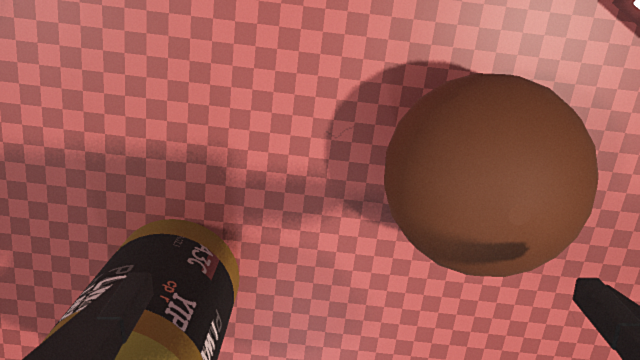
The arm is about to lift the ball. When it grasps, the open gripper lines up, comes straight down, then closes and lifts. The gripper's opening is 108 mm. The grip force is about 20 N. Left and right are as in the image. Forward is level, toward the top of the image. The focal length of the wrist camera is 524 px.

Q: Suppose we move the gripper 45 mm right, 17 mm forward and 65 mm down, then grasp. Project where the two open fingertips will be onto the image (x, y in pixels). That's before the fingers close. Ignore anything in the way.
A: (327, 151) and (626, 154)

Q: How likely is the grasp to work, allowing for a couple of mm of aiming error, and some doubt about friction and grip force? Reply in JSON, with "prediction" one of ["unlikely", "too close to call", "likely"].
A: {"prediction": "likely"}
